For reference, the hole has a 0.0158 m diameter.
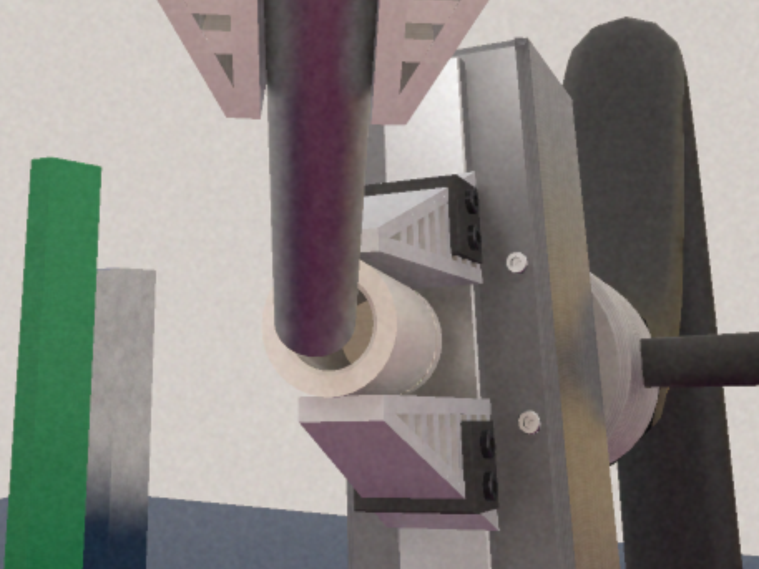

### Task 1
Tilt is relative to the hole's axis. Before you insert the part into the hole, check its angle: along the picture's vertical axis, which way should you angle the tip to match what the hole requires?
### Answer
Up
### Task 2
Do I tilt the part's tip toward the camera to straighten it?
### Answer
Yes.
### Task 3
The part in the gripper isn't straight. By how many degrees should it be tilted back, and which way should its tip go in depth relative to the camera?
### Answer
8°, tip toward the camera
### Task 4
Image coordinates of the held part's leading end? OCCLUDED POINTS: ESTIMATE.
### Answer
[314, 320]
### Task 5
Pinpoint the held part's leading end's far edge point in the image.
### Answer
[277, 308]
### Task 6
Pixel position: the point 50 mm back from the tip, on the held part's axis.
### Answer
[318, 108]
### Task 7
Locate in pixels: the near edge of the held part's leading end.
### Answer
[352, 334]
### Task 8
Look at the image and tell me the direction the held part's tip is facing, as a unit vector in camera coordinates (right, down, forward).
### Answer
[-0.02, 0.73, 0.68]
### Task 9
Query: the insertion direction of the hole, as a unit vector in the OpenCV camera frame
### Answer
[0.27, 0.30, 0.91]
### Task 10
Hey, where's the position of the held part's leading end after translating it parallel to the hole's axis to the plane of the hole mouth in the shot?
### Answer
[325, 323]
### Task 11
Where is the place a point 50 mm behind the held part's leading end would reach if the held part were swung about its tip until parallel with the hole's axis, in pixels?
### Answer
[198, 289]
